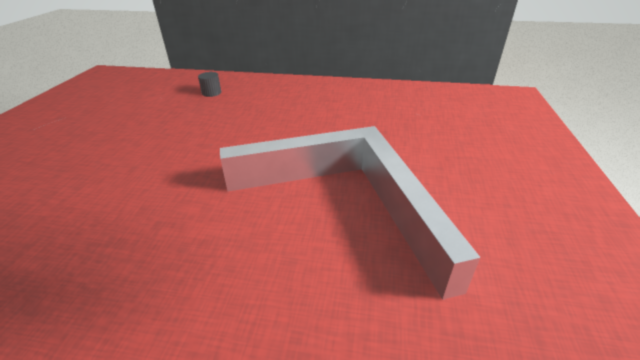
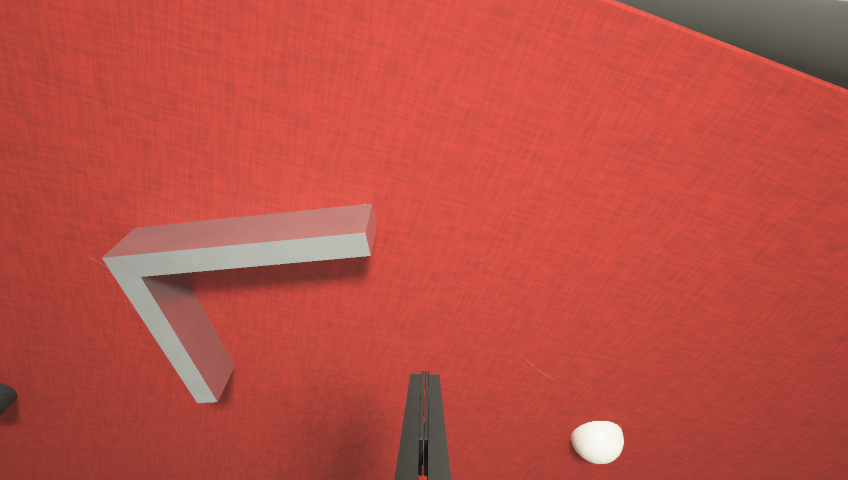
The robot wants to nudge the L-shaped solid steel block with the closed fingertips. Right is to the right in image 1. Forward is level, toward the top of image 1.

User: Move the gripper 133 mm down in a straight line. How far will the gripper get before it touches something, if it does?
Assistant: All the way
